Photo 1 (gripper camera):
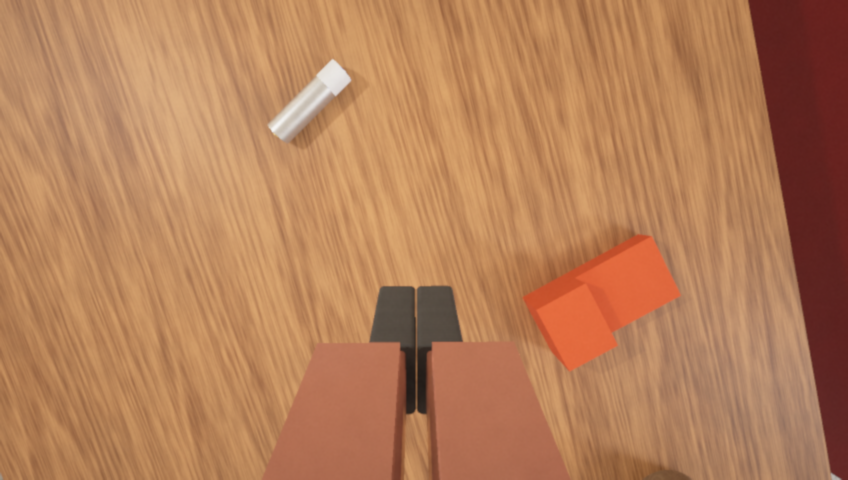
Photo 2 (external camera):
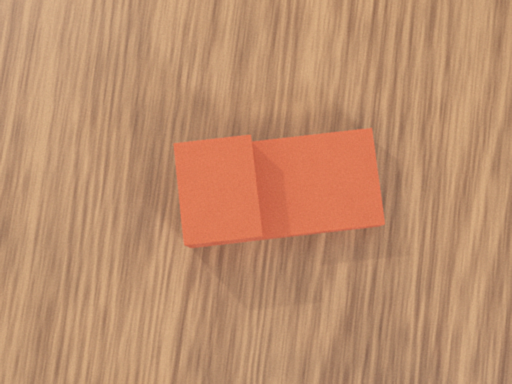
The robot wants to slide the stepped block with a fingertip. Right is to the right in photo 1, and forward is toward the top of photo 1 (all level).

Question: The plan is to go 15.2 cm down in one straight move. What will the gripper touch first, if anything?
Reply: Nothing
